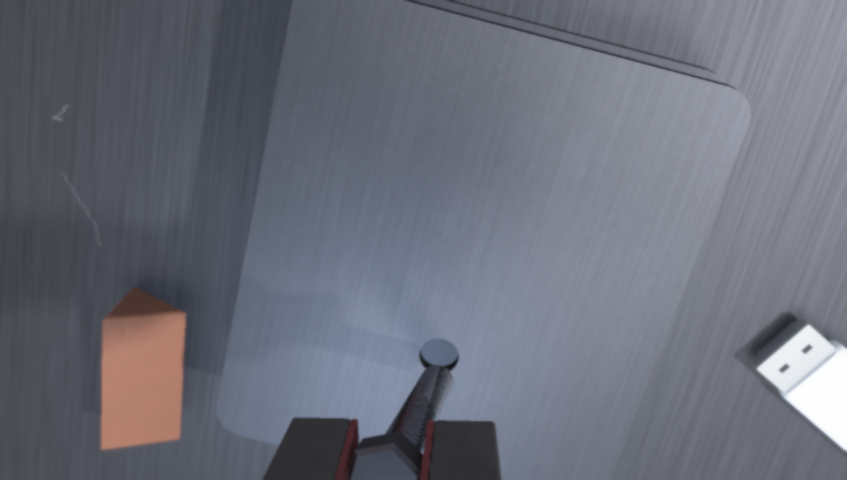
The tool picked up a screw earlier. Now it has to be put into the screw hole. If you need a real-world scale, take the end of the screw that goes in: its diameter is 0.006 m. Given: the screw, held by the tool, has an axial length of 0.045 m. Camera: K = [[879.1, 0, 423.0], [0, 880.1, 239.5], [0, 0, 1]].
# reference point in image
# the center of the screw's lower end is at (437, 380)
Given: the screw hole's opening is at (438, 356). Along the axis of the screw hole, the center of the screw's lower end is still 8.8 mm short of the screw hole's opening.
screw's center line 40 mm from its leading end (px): (390, 467)
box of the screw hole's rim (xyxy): [419, 338, 458, 373]
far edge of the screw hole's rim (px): (436, 373)
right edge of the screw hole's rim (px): (458, 358)
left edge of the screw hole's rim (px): (419, 353)
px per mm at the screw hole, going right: 5.3
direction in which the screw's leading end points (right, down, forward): [0.17, -0.14, 0.97]
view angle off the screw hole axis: 29 degrees
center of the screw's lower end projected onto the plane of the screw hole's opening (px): (440, 356)
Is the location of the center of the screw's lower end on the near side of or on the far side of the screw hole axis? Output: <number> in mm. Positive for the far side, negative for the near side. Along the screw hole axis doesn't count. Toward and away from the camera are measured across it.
0
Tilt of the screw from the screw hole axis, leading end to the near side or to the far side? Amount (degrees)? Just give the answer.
far side, 12 degrees
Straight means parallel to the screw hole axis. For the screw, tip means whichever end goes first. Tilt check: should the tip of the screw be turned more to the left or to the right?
left
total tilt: 14 degrees
